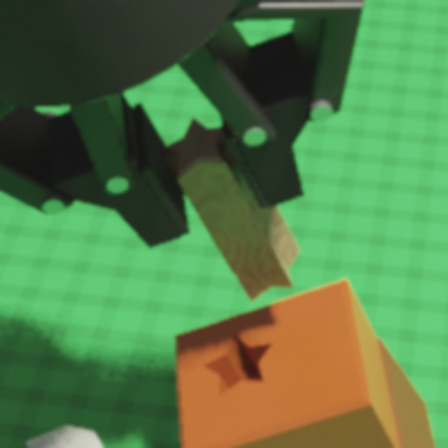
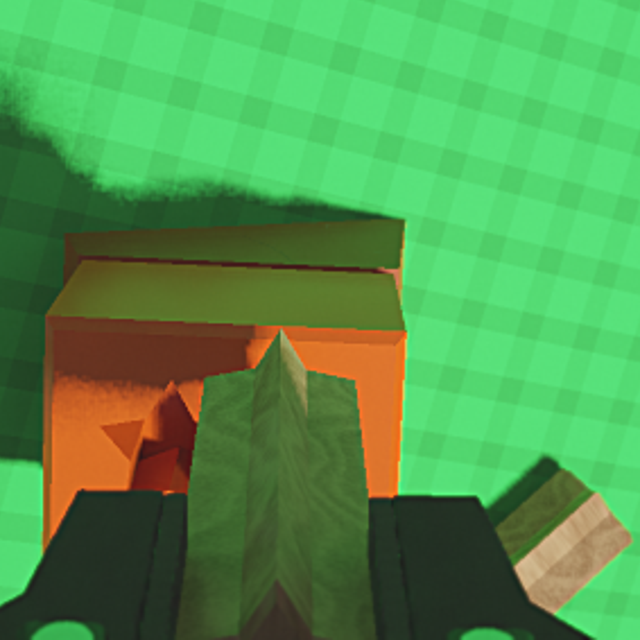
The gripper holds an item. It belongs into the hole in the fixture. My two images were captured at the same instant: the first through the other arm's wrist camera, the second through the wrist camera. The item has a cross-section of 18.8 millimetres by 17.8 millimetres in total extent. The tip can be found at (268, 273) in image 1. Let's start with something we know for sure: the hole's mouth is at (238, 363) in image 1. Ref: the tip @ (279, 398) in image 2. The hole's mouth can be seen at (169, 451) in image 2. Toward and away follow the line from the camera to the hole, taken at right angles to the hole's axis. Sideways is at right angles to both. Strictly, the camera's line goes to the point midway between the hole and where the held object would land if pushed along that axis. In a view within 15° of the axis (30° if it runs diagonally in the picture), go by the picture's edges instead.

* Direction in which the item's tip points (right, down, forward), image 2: [0.00, -0.23, 0.97]
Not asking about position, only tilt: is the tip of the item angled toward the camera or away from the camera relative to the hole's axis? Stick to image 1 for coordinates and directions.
Away
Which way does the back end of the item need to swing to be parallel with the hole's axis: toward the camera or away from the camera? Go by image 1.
Away
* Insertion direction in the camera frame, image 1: [0.34, 0.64, 0.69]
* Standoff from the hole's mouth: 13.9 mm
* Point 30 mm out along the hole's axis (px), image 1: (193, 292)
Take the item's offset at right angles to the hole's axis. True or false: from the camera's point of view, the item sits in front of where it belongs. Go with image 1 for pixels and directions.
False
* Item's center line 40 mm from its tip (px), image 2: (276, 596)
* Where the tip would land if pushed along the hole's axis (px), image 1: (287, 306)
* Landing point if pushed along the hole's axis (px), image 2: (282, 359)
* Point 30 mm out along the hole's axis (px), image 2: (139, 562)
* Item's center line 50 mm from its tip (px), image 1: (199, 150)
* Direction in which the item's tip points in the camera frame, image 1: [0.30, 0.58, 0.76]
